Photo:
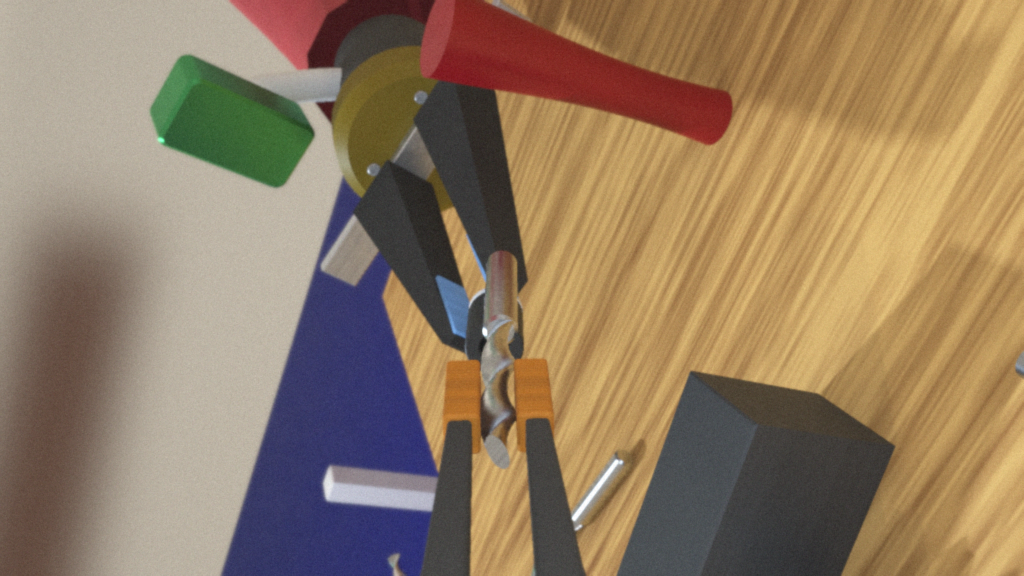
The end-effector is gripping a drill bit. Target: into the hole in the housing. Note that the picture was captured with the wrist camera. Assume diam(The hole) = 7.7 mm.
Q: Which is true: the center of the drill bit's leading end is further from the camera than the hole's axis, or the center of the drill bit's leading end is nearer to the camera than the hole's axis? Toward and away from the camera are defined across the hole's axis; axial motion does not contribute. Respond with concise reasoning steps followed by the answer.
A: Leading end at (501, 263), hole at (494, 348)
Gap along the axis ≈ 8.2 mm
Pushed straight in, it lands at (502, 252)
Its miss has a component of 96.1 px nearer to the camera
Scale that way ≈ 3.54 px/mm
Offset = 96.1 / 3.54 = 27.1 mm
Answer: Nearer
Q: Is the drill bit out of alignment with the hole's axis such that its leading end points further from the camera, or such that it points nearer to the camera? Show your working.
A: Leading end at (501, 263)
50 mm back along its center line: (499, 363)
If it were straight, that would be at (499, 351)
The difference has a component of 11.8 px further from the camera
At about 4.51 px/mm, that's 11.8 / 4.51 = 2.6 mm
Its tail end leans asin(2.6 / 50) = 3° that way, so its leading end points nearer to the camera
Answer: Nearer
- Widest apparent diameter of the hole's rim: 29 px
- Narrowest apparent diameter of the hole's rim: 26 px
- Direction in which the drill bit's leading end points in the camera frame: [0.00, -0.42, 0.91]
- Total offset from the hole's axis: 27.2 mm
